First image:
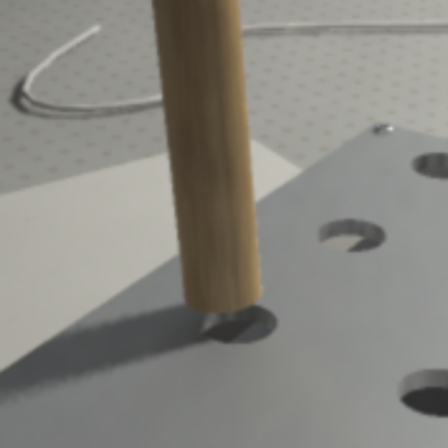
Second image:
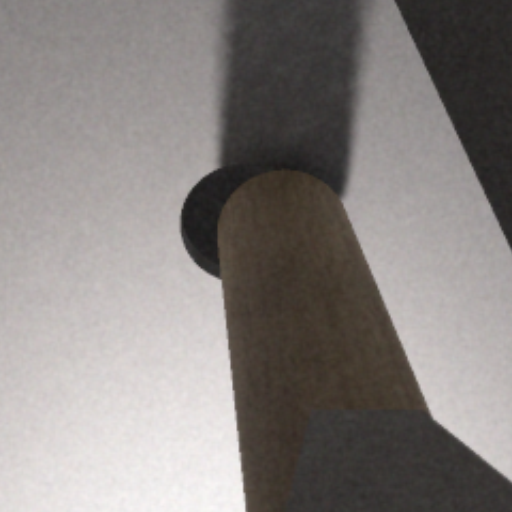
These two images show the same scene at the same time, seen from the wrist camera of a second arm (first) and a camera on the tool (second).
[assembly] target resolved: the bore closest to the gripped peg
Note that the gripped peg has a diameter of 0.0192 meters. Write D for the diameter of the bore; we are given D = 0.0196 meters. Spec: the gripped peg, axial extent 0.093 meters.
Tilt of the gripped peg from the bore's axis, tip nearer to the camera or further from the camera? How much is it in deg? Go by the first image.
2° nearer
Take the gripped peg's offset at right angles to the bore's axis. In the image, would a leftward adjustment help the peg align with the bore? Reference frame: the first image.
No
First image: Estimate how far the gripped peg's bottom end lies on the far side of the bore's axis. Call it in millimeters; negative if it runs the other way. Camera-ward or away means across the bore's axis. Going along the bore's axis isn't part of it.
4.4
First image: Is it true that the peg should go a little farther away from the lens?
No
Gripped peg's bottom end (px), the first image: (223,293)
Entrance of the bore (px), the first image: (237,323)
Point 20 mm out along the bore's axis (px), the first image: (236,251)
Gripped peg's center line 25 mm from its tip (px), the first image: (214,201)
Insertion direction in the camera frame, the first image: [-0.03, 0.87, 0.49]
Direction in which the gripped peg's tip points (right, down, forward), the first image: [0.03, 0.88, 0.47]
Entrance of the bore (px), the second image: (244,224)
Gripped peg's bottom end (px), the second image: (283,233)
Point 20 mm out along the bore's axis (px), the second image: (245,279)
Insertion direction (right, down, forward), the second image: [0.05, -0.35, 0.94]
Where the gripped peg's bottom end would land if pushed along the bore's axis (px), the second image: (281,218)
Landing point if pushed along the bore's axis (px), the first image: (223,314)
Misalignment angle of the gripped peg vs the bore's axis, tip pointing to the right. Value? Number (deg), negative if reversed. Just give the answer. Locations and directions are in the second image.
-3
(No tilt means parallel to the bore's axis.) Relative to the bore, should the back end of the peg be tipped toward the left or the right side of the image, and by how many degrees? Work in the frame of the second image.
Toward the left side, 3 degrees
